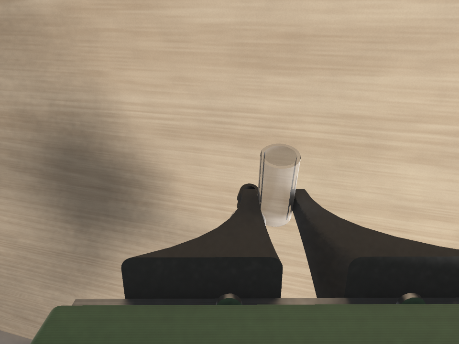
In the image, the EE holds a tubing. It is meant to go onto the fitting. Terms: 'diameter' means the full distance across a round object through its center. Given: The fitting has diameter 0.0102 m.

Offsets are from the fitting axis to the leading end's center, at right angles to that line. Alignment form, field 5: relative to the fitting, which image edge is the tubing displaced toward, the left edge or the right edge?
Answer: Right edge

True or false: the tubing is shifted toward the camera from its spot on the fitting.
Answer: True

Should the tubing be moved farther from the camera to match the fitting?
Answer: Yes

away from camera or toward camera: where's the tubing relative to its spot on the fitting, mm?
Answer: toward camera, 15 mm

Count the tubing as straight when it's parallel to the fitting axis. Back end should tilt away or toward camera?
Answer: toward

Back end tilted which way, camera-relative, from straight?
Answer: Away from the camera.

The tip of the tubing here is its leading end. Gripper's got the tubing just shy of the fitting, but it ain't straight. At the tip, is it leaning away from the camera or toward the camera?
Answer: Toward
